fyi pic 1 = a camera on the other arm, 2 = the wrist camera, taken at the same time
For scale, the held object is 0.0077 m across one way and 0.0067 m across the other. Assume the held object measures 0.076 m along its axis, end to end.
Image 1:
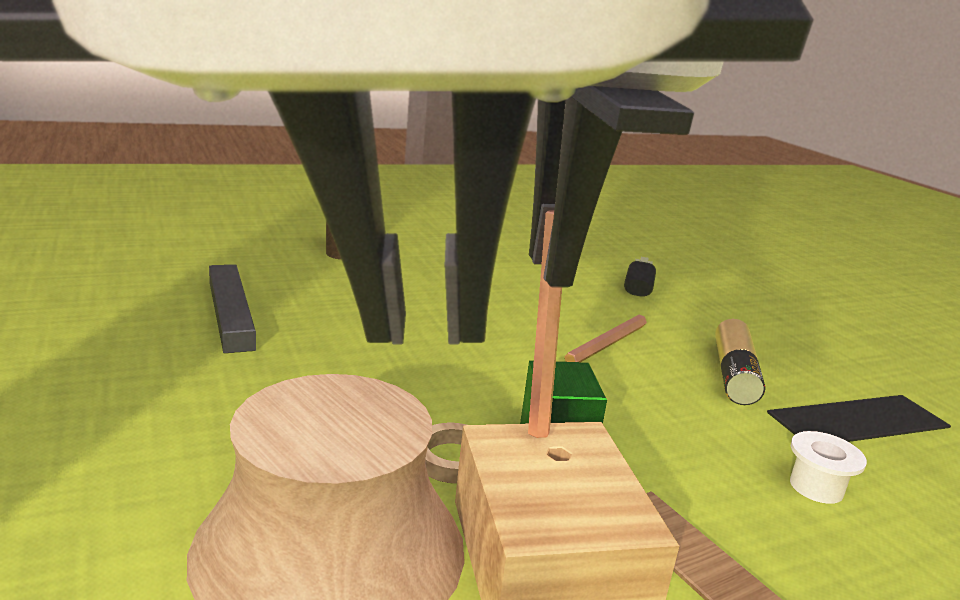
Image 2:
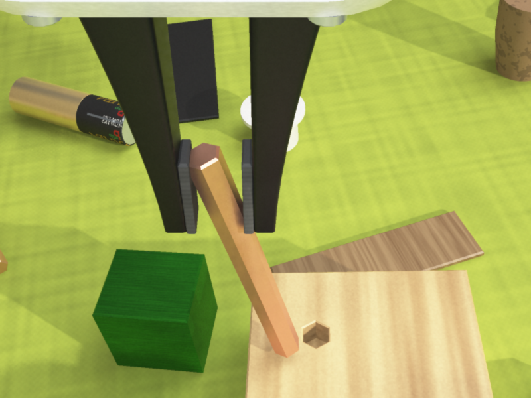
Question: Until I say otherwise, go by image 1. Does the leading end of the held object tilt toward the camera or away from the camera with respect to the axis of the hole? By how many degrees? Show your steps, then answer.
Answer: If it were straight, the held object would be seen about 58° from end-on
It's seen about 67° from end-on
Its tail end leans 67 - 58 = 9° away from the camera, so its leading end points toward the camera
So: Toward, 9 degrees
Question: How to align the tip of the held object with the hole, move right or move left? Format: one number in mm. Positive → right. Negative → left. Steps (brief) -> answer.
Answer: Leading end at (538, 434), hole at (559, 453)
Gap along the axis ≈ 2.7 mm
Pushed straight in, it lands at (537, 440)
Its miss has a component of 23.3 px left
Scale that way ≈ 3.0 px/mm
Offset = 23.3 / 3.0 = 7.8 mm
So: 7.8
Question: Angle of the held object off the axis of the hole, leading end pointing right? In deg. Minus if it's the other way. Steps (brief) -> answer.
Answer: Leading end at (538, 434)
50 mm back along its center line: (550, 290)
If it were straight, that would be at (559, 298)
The difference has a component of 10.3 px left
At about 3.16 px/mm, that's 10.3 / 3.16 = 3.3 mm
Its tail end leans asin(3.3 / 50) = 4° that way, so its leading end points right
So: 4
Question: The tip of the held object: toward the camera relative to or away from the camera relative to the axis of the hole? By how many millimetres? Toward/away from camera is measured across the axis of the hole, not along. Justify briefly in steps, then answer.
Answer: Image 1: leading end at (538, 434), hole at (559, 453)
Image 2: leading end at (287, 346), hole at (315, 334)
Let g be the gap along the axis, d the offset away from image 1's camera, and s the offset to the right in image 1
s ≈ -7.8 mm
In image 1 it looks 5.1 mm out along the axis: 0.84 g + 0.55 d + 0.01 s = 5.1
In image 2 it looks -8.0 mm across the axis (right is positive): -0.92 d + 0.39 s = -8.0
Solving: g = 2.6 mm, d = 5.4 mm
So: Away, 5.4 mm
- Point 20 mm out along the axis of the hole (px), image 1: (567, 401)
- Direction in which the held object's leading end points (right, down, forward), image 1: [-0.06, 0.97, 0.24]
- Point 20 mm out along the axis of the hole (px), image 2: (313, 294)
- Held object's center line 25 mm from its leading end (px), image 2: (265, 296)
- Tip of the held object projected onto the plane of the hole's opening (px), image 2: (287, 351)
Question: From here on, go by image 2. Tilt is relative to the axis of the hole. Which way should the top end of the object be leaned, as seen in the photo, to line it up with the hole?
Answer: Right
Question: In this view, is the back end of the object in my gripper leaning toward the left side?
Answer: Yes
